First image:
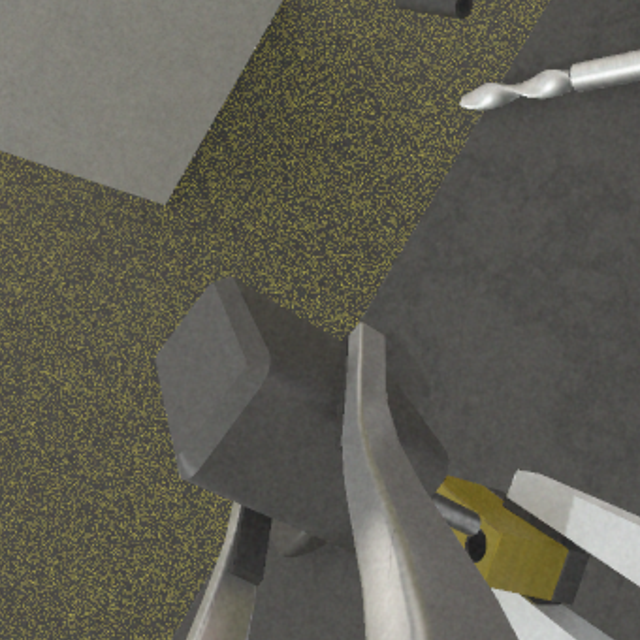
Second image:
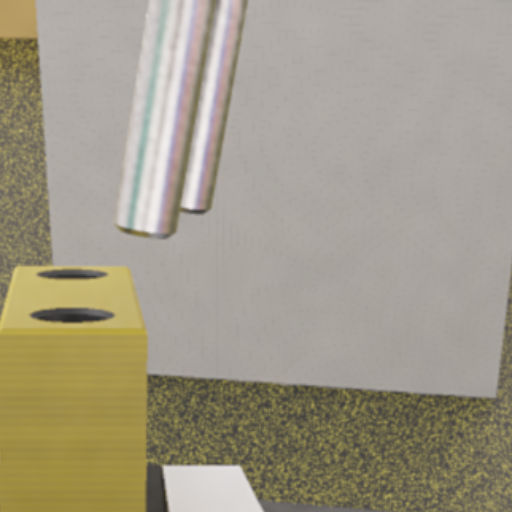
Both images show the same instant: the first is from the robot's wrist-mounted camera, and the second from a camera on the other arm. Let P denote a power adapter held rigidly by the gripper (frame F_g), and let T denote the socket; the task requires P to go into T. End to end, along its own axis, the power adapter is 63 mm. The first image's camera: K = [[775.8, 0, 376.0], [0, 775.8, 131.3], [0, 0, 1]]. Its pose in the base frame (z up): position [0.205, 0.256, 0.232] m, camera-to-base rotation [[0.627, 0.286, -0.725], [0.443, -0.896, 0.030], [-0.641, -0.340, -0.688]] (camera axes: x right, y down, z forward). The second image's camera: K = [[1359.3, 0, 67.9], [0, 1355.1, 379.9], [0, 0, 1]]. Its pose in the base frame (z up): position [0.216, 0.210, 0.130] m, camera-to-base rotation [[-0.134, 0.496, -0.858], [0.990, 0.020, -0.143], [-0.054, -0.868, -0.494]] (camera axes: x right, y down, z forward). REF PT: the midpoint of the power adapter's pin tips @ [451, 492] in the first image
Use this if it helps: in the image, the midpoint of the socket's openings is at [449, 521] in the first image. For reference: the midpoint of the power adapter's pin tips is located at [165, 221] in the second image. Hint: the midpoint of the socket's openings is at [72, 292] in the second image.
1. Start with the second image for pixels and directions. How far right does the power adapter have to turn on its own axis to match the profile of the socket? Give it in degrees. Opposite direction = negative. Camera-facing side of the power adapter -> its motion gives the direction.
13
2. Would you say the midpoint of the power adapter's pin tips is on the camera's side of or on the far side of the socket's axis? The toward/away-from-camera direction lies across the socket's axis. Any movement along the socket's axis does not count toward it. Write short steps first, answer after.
The second image: tip at [165, 221], socket at [72, 292]
The first image: tip at [451, 492], socket at [449, 521]
Let g be the gap along the axis, d the offset away from the second image's camera, and s the offset to the right in the second image
s ≈ 7.1 mm
In the second image it looks 5.4 mm out along the axis: 0.99 g + 0.17 d - 0.01 s = 5.4
In the first image it looks 0.5 mm out along the axis: 0.75 g + 0.62 d - 0.22 s = 0.5
Solving: g = 6.3 mm, d = -4.2 mm
Answer: camera's side
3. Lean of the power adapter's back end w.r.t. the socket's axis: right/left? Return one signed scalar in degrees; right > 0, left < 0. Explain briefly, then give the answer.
Tip at [165, 221]
10 mm back along its center line: [188, 86]
If it were straight, that would be at [167, 85]
The difference has a component of 20.6 px right
At about 13.7 px/mm, that's 20.6 / 13.7 = 1.5 mm
Its back end leans asin(1.5 / 10) = 9° that way, so its tip points left
Answer: 9
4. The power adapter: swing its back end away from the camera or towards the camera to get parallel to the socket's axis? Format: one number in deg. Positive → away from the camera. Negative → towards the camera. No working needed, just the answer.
0
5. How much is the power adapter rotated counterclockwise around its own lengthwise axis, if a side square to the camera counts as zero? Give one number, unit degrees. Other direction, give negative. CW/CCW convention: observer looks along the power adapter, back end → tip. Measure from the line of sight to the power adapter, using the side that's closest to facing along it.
-8
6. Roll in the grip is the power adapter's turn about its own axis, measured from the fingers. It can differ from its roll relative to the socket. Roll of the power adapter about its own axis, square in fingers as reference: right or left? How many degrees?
17 degrees right
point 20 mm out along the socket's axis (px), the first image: [373, 502]
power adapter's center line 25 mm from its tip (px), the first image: [362, 446]
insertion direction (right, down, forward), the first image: [0.79, 0.42, 0.45]
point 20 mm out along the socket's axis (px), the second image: [72, 32]
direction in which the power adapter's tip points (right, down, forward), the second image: [-0.15, 0.96, 0.24]
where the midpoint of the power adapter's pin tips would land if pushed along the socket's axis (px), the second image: [164, 302]
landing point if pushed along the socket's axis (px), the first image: [473, 498]
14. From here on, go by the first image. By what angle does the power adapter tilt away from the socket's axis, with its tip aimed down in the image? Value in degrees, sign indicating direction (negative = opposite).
8
